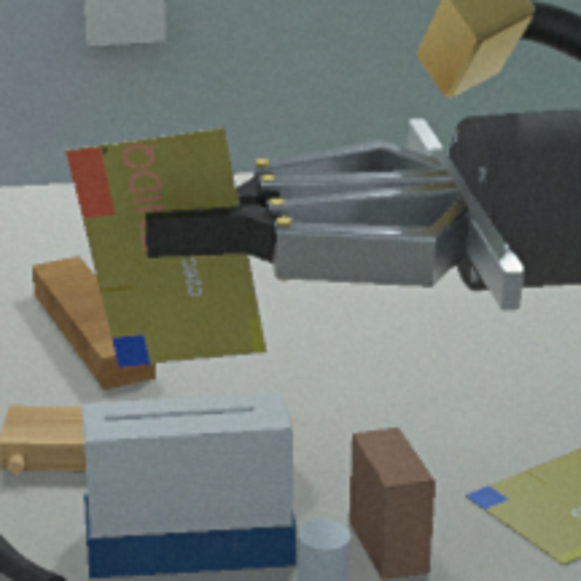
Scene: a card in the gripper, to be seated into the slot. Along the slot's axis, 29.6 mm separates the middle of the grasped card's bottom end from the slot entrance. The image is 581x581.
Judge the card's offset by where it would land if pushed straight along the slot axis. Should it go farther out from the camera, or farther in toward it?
Farther out from the camera, 11 mm.
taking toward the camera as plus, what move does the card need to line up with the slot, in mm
-11 mm
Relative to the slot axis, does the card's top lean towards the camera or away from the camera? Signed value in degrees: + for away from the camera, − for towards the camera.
-1
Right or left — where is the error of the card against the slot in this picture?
Right
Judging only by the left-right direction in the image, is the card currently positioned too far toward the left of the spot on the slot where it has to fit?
No
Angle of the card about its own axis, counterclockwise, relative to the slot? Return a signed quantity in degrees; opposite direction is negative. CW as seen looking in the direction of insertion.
-13
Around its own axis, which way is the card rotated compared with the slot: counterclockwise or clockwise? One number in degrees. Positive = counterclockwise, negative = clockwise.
-13
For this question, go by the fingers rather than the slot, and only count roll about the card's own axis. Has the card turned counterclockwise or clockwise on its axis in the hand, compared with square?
Clockwise
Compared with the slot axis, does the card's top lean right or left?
Left
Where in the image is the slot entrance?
(178, 413)
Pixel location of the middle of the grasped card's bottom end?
(191, 359)
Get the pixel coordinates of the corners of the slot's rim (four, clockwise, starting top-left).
(104, 417), (252, 407), (252, 410), (104, 420)
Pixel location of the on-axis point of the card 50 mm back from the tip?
(164, 235)
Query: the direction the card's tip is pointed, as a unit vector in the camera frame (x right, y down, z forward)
[0.23, 0.85, 0.48]
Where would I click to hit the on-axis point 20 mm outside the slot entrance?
(177, 367)
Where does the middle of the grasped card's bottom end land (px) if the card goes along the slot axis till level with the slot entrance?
(193, 429)
